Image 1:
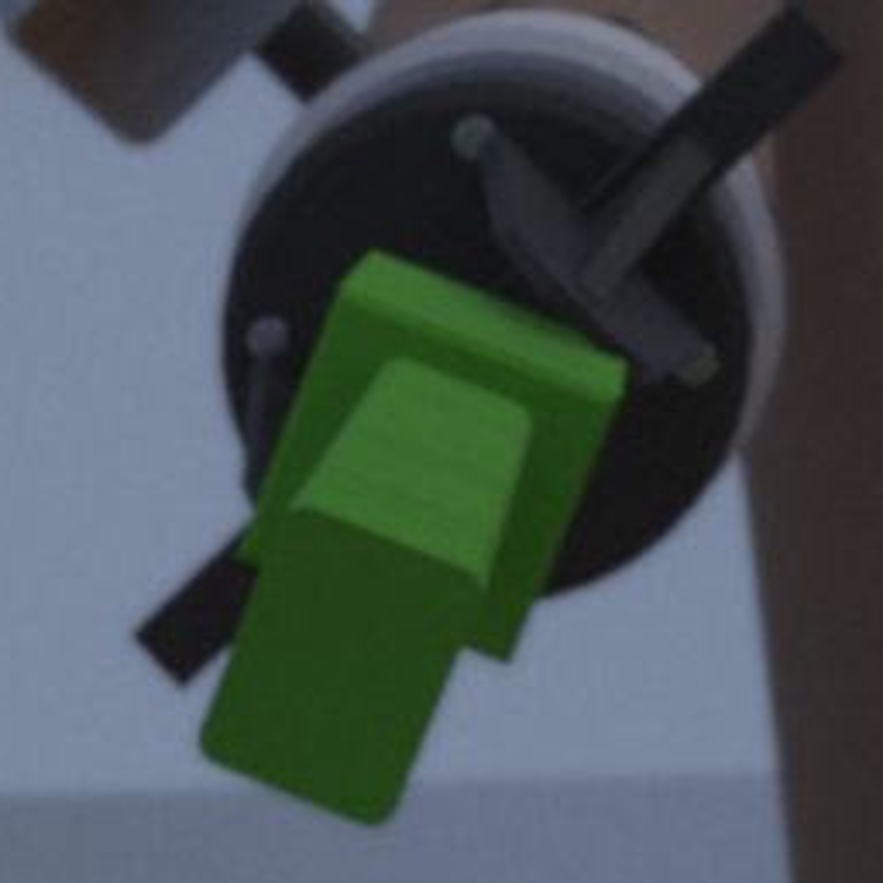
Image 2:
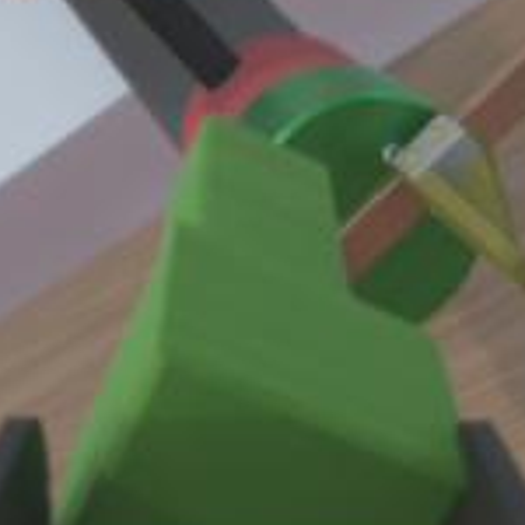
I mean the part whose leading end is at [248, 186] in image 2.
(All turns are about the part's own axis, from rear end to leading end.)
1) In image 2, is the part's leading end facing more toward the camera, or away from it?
away
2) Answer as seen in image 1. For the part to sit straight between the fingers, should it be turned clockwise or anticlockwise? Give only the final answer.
clockwise
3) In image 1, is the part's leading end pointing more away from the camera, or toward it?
toward
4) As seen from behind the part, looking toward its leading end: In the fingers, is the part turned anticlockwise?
no
